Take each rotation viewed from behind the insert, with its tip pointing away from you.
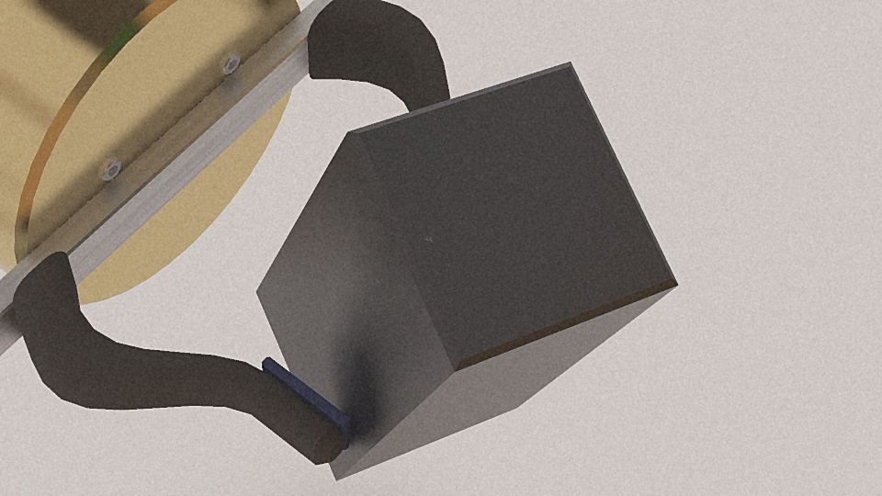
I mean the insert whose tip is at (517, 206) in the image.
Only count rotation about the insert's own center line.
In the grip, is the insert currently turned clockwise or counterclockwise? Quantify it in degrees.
counterclockwise, 25°
